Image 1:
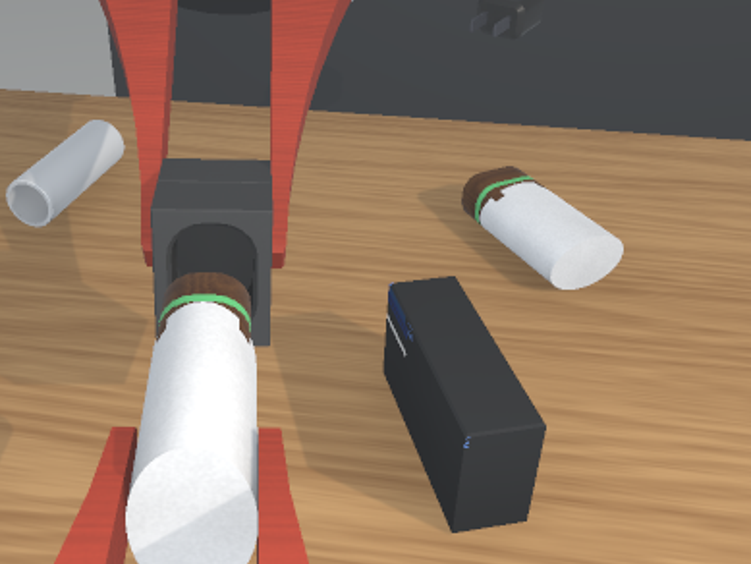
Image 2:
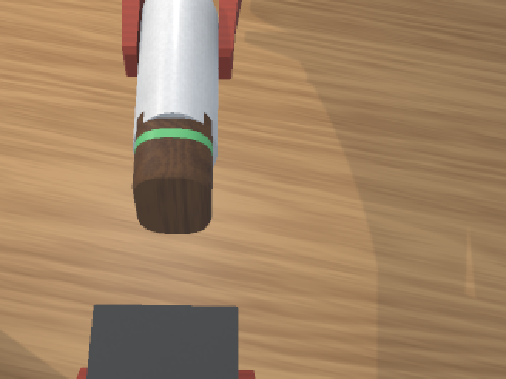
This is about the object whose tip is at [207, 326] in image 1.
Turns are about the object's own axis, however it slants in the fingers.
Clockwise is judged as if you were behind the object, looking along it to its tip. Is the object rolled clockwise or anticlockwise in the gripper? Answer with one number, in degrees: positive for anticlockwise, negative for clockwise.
0

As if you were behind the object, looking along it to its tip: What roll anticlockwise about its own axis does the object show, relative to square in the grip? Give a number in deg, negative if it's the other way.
0

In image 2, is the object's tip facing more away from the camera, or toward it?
toward

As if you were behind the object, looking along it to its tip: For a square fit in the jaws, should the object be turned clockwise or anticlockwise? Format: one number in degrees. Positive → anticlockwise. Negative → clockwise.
0
